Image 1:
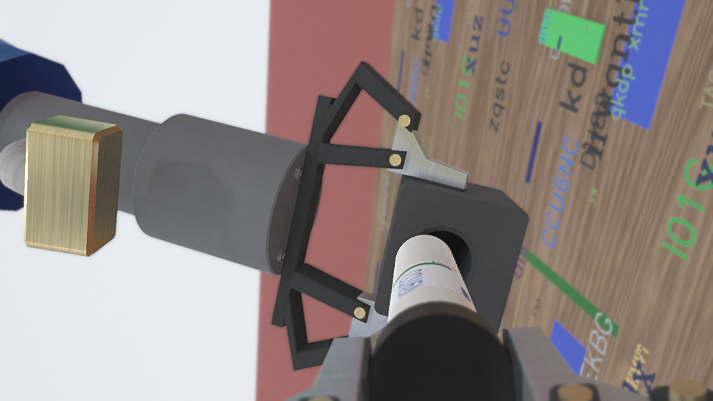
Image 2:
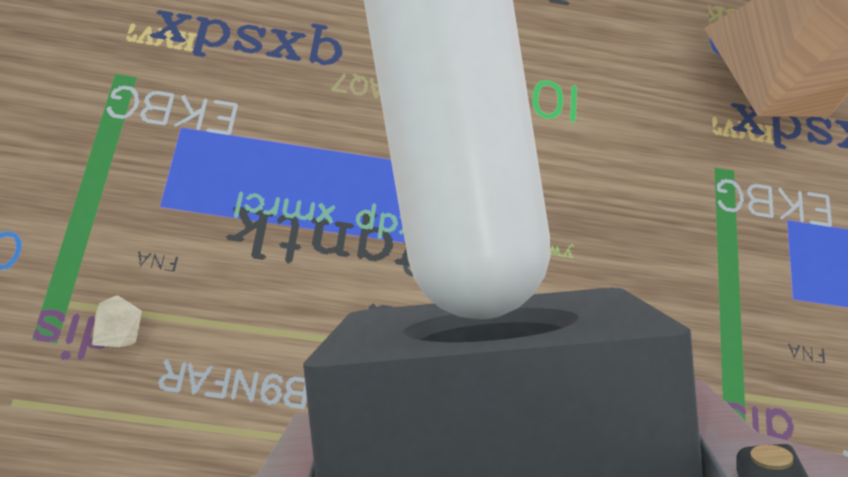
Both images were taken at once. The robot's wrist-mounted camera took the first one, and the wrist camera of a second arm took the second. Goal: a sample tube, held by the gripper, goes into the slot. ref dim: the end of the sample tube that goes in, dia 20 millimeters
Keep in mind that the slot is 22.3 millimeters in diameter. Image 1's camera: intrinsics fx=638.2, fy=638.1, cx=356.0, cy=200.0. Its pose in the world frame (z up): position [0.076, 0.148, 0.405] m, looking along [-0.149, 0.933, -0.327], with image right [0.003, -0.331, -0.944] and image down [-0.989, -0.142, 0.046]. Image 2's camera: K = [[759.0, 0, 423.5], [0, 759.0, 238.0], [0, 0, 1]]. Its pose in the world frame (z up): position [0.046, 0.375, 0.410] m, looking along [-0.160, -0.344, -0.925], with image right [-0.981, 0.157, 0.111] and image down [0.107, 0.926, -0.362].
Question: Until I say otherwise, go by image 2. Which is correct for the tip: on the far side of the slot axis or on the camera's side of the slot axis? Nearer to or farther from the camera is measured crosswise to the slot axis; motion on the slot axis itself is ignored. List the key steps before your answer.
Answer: Image 2: tip at (489, 316), slot at (489, 323)
Image 1: tip at (423, 259), slot at (441, 261)
Let g be the gap along the axis, d the offset away from image 2's camera, and s the offset to the right in image 2
s ≈ 0.1 mm
In image 2 it looks 1.0 mm out along the axis: 0.98 g + 0.17 d = 1.0
In image 1 it looks -5.9 mm across the axis (right is positive): 0.89 d - 0.46 s = -5.9
Solving: g = 2.2 mm, d = -6.6 mm
So: Camera's side
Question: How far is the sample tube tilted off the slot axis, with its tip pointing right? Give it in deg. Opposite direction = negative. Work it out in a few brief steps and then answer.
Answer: Tip at (489, 316)
30 mm back along its center line: (454, 104)
If it were straight, that would be at (469, 102)
The difference has a component of 14.5 px left
At about 7.23 px/mm, that's 14.5 / 7.23 = 2.0 mm
Its back end leans asin(2.0 / 30) = 4° that way, so its tip points right
So: 4
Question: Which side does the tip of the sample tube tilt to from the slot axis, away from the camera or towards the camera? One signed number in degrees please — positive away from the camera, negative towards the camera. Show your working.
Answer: If it were straight, the sample tube would be seen about 81° from end-on
It's seen about 79° from end-on
Its back end leans 81 - 79 = 2° towards the camera, so its tip points away from the camera
So: 2
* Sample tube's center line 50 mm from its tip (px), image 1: (428, 289)
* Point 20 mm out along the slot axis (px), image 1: (444, 276)
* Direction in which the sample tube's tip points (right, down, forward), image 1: [0.08, -0.08, 0.99]
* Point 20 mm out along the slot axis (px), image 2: (477, 190)
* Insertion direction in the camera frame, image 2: [0.10, 0.99, 0.06]
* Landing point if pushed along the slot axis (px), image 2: (491, 331)
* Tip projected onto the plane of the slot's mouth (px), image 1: (423, 257)
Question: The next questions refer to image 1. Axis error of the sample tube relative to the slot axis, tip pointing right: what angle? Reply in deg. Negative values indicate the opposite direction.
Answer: 0
